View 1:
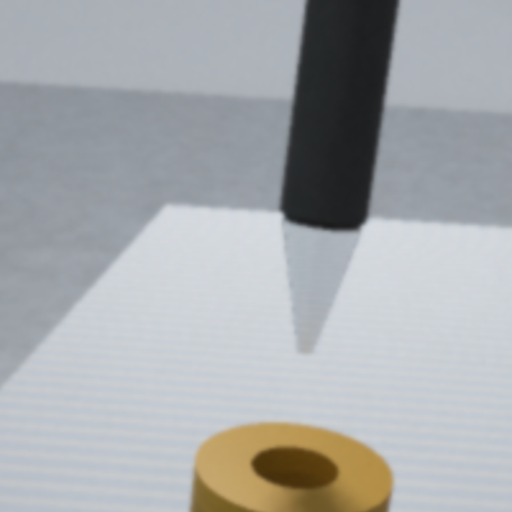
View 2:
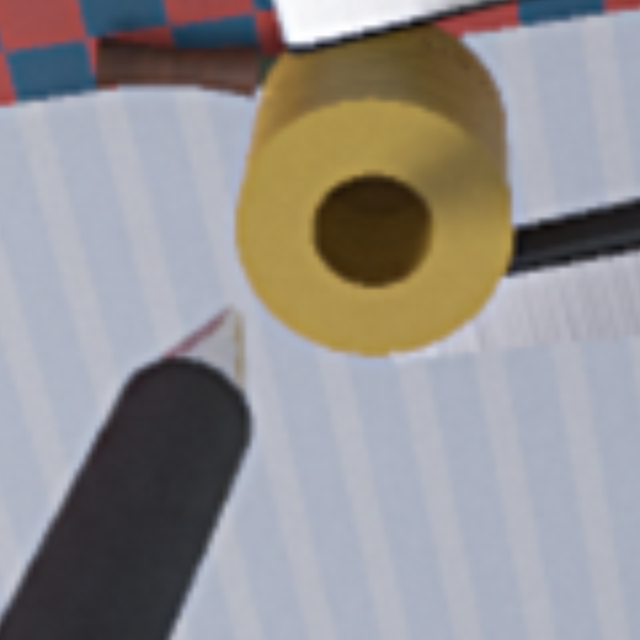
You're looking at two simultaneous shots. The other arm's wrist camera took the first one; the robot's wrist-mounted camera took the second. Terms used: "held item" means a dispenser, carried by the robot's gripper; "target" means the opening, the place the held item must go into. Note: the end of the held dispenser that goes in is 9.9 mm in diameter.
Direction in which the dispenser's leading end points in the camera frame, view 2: [0.22, -0.43, 0.88]
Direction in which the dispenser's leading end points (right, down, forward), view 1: [-0.15, 0.96, 0.25]
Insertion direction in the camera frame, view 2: [0.09, -0.40, 0.91]

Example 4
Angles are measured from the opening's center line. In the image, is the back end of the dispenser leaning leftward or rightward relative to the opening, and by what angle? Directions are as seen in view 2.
Leftward, 7°
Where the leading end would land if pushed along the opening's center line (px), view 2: (241, 269)
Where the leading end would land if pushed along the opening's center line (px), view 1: (295, 423)
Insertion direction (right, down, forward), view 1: [-0.15, 0.92, 0.37]
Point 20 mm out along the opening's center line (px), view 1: (316, 309)
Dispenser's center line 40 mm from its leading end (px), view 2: (108, 583)
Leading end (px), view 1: (304, 352)

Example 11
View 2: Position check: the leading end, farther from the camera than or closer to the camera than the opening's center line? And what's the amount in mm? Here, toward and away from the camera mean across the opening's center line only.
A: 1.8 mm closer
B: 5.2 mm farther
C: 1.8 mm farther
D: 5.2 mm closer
B

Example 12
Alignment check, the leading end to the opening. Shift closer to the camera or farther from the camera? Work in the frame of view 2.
Closer
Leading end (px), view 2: (232, 318)
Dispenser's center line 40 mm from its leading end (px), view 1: (349, 21)
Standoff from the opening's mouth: 9.9 mm
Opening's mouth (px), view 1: (295, 467)

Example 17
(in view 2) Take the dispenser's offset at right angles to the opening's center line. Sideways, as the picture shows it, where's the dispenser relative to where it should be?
Too far left

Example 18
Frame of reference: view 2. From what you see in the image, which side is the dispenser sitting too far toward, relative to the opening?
The left

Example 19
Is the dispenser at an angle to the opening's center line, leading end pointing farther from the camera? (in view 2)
No

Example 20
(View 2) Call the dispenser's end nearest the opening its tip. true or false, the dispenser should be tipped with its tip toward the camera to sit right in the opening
false
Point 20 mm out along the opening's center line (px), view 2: (365, 332)
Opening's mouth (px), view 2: (372, 231)

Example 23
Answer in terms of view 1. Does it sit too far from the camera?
Yes.

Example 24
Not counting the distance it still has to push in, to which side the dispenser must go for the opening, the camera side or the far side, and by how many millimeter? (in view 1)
To the camera side, 11.8 mm.

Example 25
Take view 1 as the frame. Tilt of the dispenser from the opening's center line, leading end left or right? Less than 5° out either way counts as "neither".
neither

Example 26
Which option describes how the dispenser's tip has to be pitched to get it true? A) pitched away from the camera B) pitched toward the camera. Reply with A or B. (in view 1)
A

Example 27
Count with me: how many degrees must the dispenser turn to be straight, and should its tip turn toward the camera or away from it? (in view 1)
8 degrees, away from the camera.
